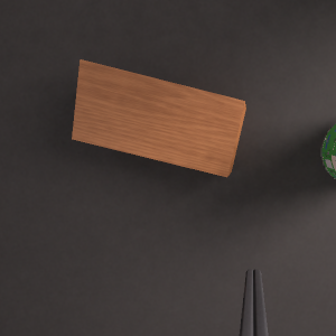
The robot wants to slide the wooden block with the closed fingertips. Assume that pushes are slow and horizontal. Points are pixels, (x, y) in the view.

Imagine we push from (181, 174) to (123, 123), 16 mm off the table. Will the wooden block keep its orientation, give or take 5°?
No.
